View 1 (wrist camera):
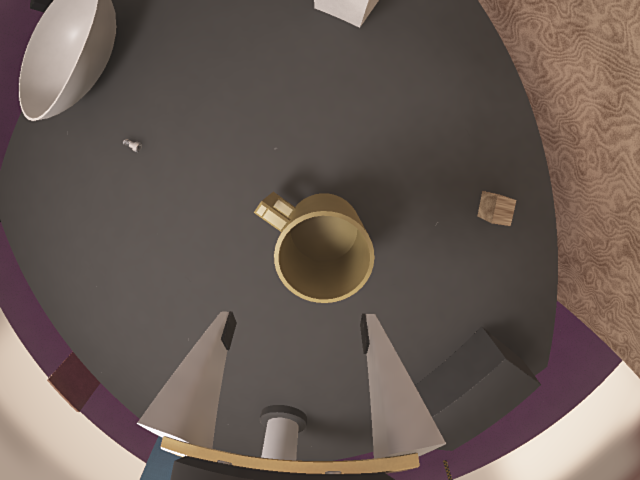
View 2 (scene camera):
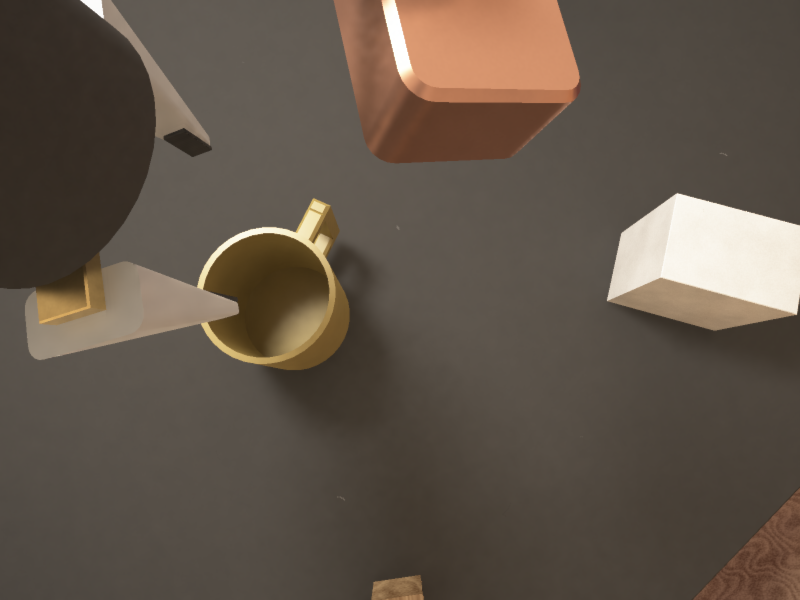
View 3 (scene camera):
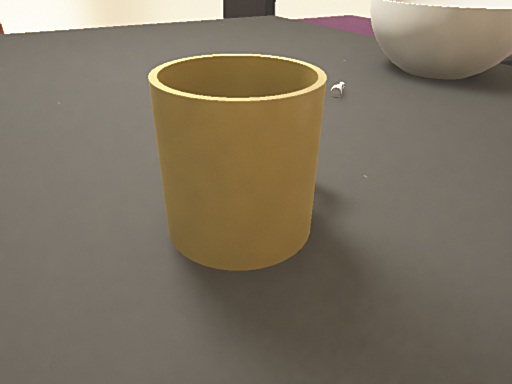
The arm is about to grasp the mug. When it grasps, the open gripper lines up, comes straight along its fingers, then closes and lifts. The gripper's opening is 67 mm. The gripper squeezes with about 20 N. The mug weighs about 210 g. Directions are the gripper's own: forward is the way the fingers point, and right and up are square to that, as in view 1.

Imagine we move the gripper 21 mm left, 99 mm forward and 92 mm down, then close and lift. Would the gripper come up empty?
Yes
